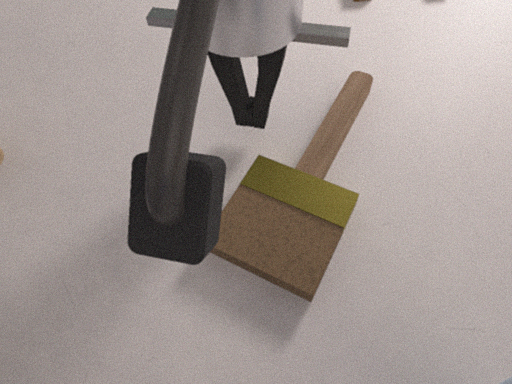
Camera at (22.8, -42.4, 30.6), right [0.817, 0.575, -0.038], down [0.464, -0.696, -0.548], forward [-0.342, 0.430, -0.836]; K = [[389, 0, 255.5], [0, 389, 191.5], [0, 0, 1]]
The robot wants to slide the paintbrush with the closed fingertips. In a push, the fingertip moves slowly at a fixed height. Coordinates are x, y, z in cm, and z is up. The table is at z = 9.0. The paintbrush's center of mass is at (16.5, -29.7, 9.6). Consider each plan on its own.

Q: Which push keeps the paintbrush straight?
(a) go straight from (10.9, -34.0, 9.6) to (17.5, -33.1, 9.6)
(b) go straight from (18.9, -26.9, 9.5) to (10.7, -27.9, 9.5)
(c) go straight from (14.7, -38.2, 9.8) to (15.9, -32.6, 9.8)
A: (c)

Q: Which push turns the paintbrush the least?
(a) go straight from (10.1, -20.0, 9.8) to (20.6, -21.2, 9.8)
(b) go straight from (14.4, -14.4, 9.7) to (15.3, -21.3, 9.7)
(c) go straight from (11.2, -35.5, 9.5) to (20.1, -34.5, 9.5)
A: (b)

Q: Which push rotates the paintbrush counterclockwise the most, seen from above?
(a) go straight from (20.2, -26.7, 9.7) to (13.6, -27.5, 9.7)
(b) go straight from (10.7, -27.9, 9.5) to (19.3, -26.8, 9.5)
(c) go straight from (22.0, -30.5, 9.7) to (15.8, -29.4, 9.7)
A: (a)

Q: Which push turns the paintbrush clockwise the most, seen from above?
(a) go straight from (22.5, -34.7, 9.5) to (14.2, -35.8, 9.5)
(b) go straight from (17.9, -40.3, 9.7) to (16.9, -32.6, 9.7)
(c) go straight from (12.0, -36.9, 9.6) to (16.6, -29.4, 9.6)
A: (a)

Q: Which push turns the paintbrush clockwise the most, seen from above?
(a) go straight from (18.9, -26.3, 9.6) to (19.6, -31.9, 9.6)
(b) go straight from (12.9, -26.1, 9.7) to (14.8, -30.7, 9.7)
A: (a)
